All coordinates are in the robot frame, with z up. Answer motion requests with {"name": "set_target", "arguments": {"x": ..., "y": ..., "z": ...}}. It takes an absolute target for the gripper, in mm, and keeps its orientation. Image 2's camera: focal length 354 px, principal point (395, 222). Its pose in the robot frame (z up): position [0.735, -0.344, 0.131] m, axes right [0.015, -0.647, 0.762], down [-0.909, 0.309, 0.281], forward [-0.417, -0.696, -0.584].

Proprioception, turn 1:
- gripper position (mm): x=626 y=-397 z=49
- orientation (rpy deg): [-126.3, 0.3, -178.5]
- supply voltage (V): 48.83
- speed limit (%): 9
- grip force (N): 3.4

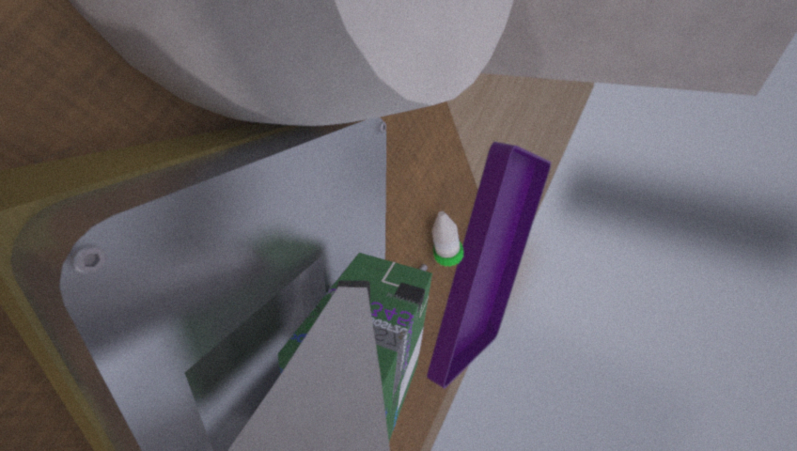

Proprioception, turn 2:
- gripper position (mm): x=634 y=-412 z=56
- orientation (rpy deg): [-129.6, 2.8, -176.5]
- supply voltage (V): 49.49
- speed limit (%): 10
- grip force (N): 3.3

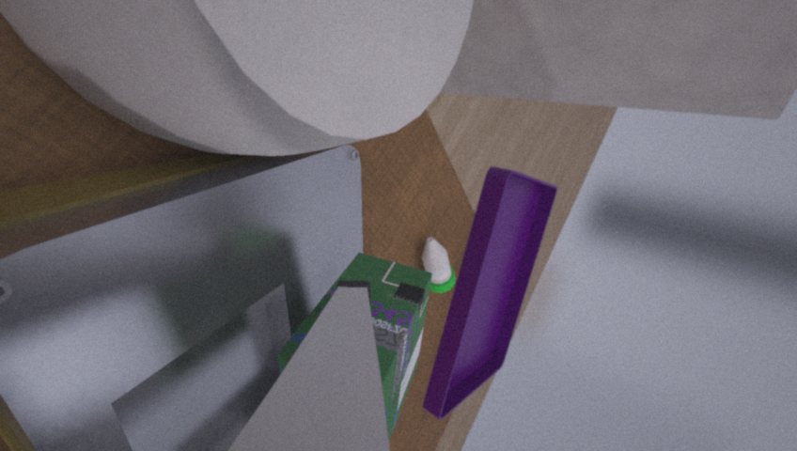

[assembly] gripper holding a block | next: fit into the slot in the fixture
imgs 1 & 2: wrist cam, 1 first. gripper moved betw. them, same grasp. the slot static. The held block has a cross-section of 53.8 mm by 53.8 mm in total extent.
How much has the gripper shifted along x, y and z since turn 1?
x=8 y=-15 z=7
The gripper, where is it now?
x=634 y=-412 z=56
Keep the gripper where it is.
{"name": "set_target", "arguments": {"x": 634, "y": -412, "z": 56}}
